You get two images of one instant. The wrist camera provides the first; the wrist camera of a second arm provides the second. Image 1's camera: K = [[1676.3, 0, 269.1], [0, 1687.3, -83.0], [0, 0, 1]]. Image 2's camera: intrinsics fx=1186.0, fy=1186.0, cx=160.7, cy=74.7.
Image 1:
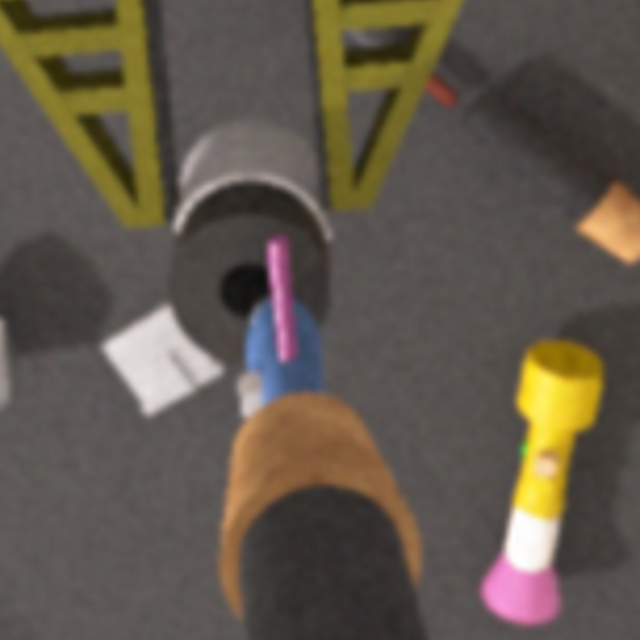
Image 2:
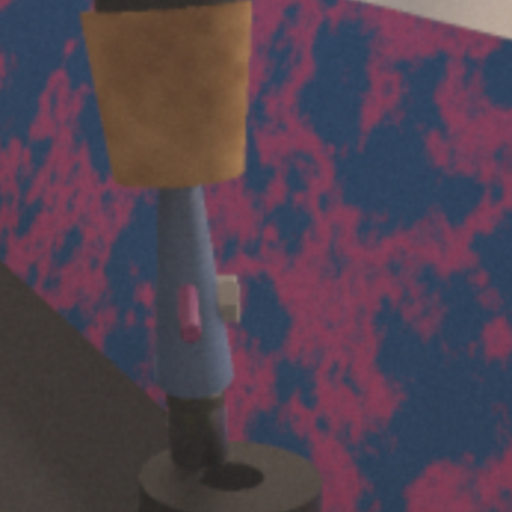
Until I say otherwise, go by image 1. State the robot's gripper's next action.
Swing the held piece's rear end 4 degrees to the left, pivoting on its tip. Move the held piece 2.4 mm to the left and 2.3 mm nearer to the camera. Then guide it straight in.
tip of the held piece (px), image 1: [278, 319]
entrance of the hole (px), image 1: [249, 291]
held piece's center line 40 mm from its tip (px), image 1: [330, 611]
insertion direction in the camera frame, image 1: [0.00, -0.23, 0.97]
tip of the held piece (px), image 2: [199, 456]
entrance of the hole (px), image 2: [230, 476]
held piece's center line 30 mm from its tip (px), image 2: [170, 70]
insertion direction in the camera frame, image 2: [0.00, 1.00, 0.08]
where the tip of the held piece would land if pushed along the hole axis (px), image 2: [199, 462]
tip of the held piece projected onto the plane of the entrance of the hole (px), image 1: [278, 316]
